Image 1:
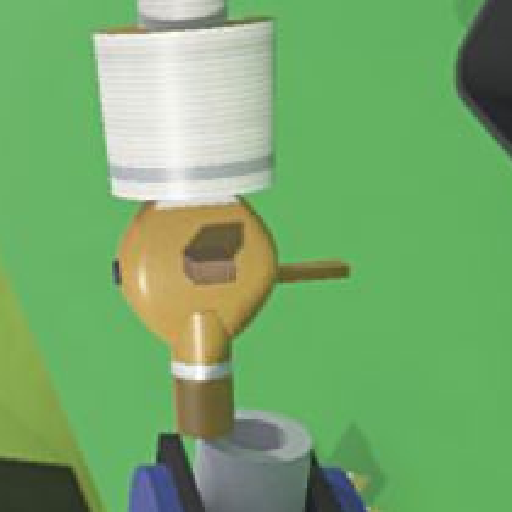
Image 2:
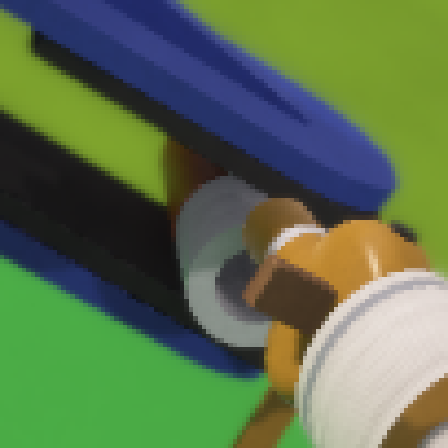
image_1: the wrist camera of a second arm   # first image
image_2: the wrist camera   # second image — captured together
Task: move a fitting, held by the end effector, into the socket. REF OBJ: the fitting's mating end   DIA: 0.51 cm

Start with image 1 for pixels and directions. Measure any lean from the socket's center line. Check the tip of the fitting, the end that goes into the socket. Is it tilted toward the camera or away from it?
Toward the camera

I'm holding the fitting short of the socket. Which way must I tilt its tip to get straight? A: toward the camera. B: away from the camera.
B

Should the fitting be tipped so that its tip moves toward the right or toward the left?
Its tip should move toward the left.

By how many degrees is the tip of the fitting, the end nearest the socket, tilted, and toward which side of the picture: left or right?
8° to the right

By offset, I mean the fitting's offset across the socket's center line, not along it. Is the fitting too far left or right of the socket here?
left

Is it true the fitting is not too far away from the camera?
Yes

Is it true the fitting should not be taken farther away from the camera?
No

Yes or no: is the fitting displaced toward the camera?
Yes
